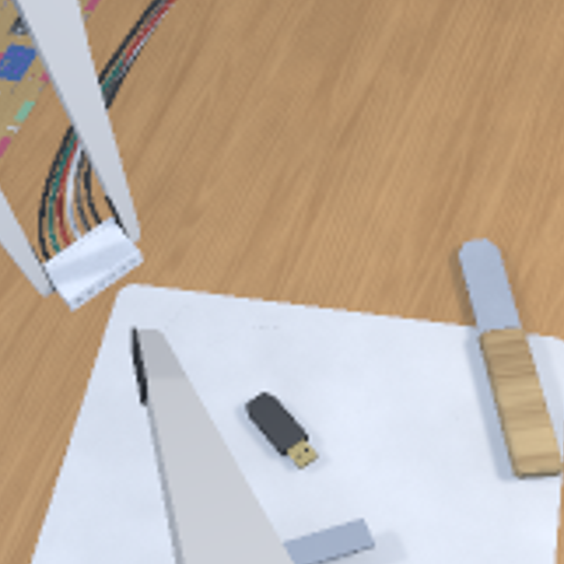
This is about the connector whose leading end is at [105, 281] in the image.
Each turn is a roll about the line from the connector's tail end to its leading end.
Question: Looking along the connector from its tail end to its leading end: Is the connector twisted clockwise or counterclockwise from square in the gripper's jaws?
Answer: clockwise

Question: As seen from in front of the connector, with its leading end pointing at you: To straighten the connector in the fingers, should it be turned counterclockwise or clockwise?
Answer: clockwise

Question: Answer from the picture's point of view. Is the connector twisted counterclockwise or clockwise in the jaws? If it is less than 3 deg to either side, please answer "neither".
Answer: counterclockwise
